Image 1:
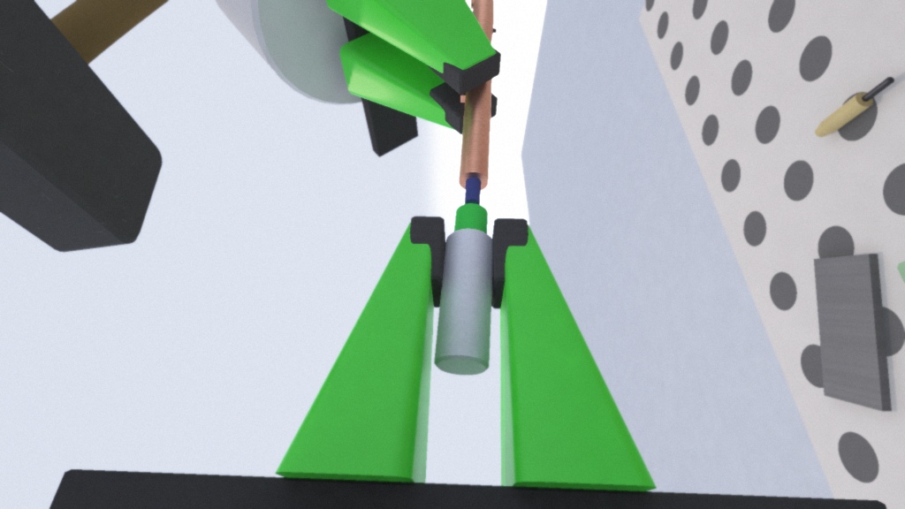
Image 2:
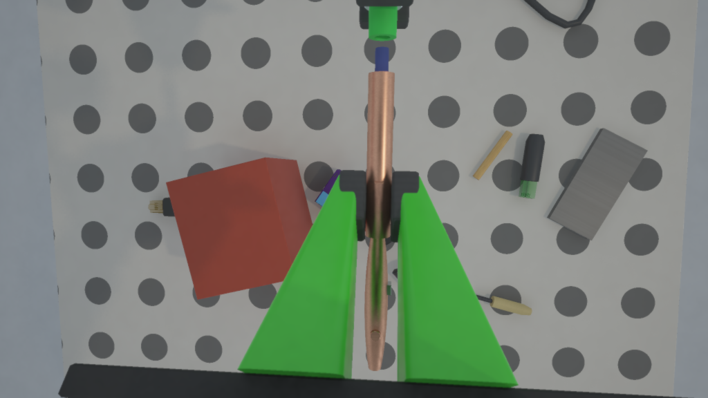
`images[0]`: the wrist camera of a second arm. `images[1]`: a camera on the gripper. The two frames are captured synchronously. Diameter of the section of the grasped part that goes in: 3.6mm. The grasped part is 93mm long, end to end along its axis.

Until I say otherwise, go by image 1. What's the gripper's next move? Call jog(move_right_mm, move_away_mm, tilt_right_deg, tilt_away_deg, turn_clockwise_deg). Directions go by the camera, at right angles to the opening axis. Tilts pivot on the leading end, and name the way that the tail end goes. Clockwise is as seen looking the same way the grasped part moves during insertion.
jog(0.1, 0.0, 0, 0, 0)
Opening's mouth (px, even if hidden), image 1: (471, 213)
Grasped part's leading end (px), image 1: (472, 203)
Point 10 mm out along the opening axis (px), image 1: (474, 179)
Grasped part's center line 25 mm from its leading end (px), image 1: (476, 126)
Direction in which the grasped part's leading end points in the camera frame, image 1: [-0.07, 0.85, -0.52]
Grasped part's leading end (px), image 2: (382, 48)
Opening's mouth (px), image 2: (382, 37)
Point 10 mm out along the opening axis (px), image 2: (381, 76)
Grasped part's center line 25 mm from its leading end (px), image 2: (379, 143)
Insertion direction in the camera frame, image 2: [0.01, -0.98, -0.17]
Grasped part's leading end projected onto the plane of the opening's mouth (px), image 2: (382, 37)
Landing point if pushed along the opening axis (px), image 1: (471, 213)
